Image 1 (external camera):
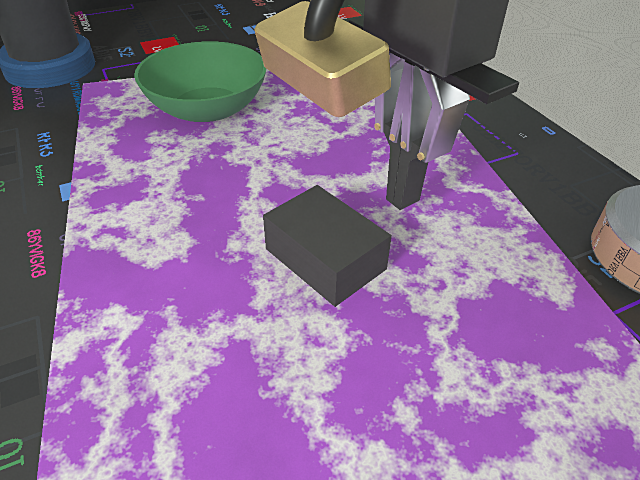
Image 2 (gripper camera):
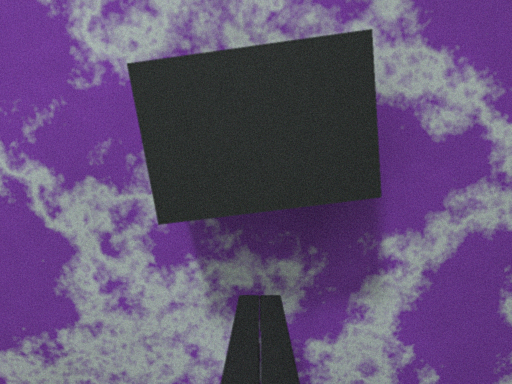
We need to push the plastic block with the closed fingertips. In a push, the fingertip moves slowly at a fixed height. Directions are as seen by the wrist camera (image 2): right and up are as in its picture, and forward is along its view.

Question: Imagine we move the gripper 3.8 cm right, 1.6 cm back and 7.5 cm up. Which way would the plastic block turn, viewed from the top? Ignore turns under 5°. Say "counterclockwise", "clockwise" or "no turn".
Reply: counterclockwise

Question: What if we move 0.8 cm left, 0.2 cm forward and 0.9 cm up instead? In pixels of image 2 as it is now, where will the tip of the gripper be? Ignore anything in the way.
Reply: [237, 292]

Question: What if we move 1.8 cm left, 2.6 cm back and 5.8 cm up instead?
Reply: [196, 148]

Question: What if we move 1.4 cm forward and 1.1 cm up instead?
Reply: [259, 278]
